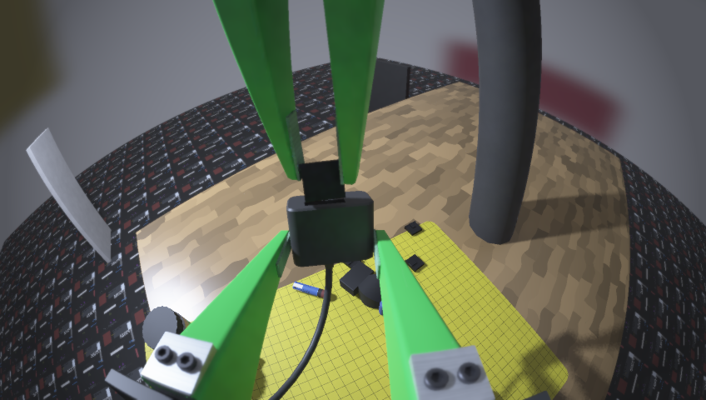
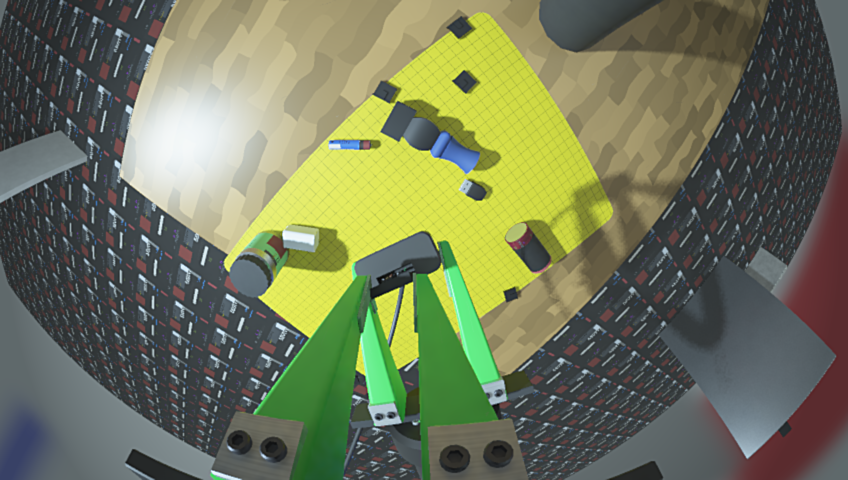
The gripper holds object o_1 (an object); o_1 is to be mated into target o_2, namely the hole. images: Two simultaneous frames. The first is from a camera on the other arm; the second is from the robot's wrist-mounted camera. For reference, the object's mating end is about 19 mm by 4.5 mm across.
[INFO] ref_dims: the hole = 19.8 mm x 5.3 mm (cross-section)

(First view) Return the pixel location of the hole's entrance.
(324, 202)
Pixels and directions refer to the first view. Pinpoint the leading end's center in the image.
(325, 199)
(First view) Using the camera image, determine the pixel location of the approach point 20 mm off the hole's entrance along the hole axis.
(322, 161)
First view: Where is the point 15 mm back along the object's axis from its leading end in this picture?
(321, 167)
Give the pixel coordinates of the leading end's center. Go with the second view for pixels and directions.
(398, 282)
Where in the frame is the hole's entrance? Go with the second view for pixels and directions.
(395, 274)
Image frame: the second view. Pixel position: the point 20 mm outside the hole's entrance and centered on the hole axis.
(389, 282)
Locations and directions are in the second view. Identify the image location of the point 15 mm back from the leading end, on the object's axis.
(391, 285)
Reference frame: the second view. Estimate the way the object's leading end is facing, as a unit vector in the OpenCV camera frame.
[0.12, 0.05, 0.99]
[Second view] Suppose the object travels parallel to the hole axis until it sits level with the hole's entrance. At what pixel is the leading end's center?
(398, 281)
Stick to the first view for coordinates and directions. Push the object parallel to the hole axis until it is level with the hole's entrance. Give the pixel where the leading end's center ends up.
(325, 204)
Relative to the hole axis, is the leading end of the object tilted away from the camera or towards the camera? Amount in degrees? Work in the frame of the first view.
towards, 7 degrees
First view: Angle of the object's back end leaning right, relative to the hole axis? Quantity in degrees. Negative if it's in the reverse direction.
-3
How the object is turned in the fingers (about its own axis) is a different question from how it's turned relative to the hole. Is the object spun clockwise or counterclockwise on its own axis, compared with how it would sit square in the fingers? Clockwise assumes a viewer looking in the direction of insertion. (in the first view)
counterclockwise
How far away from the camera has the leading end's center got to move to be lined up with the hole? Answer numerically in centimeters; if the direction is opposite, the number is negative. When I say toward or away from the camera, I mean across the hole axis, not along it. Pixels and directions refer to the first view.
+0.37
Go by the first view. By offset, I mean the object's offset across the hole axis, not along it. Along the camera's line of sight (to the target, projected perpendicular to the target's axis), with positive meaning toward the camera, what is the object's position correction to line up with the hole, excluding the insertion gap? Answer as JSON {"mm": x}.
{"mm": -3.7}
